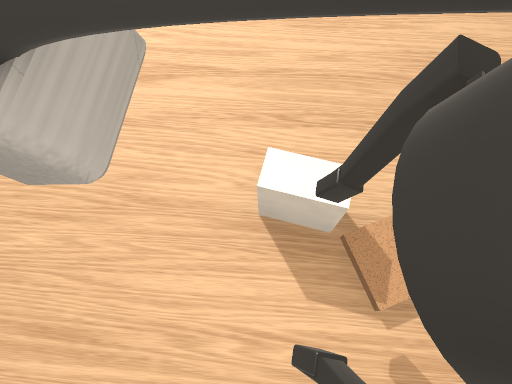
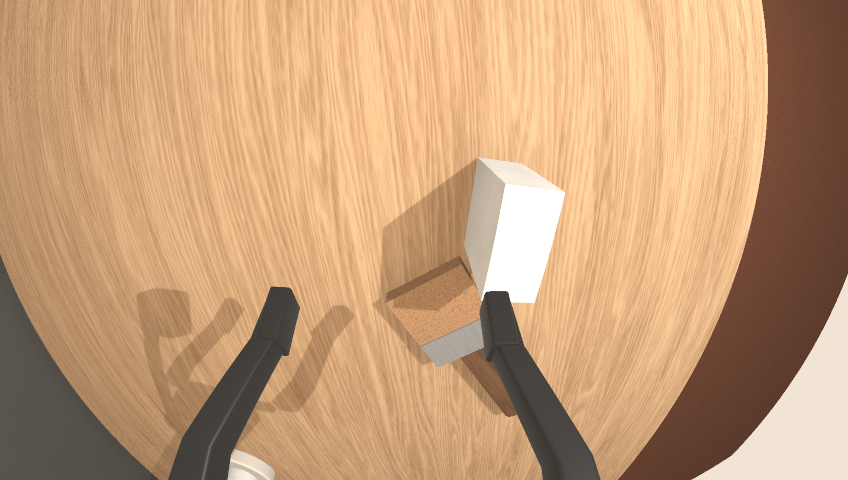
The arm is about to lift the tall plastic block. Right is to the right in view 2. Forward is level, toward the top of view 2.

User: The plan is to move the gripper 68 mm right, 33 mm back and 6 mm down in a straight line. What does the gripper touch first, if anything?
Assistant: Nothing
